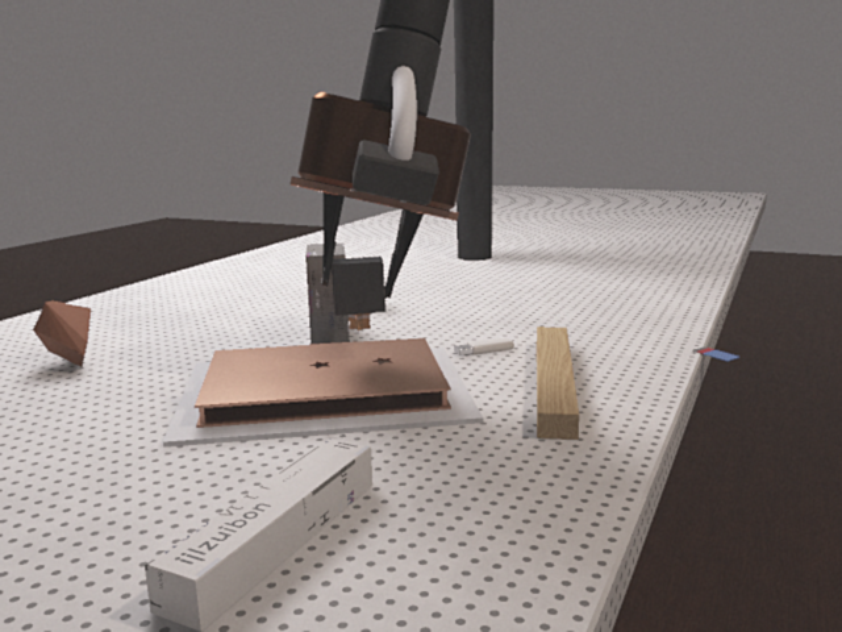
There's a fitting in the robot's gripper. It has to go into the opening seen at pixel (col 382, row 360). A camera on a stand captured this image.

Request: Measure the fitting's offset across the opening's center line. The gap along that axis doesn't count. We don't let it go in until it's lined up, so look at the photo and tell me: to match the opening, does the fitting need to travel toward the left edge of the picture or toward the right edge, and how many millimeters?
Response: Toward the right edge, 14.6 mm
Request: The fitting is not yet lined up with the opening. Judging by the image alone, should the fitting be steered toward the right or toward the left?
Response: Toward the right
